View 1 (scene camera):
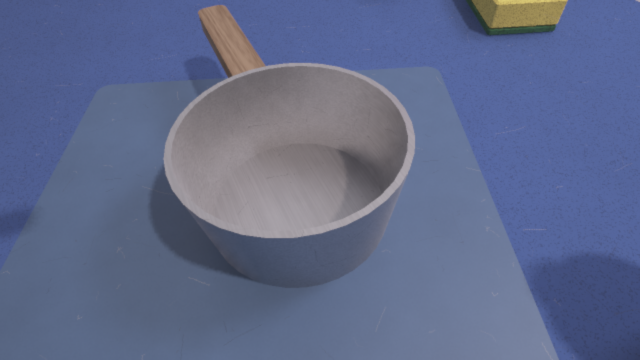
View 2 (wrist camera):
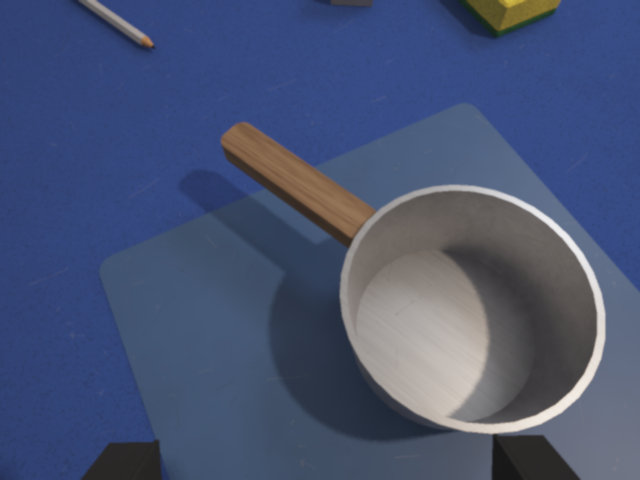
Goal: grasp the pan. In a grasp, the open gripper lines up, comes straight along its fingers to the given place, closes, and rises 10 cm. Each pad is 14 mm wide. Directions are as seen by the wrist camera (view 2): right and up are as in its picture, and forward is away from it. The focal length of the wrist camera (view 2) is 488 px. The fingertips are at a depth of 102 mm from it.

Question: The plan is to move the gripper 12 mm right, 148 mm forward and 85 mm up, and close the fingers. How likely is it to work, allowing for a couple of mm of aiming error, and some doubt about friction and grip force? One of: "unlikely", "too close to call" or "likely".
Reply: unlikely

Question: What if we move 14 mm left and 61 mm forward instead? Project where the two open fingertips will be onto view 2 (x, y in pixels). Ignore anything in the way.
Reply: [178, 383] and [384, 380]

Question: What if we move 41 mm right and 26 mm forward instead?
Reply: [350, 423] and [614, 419]
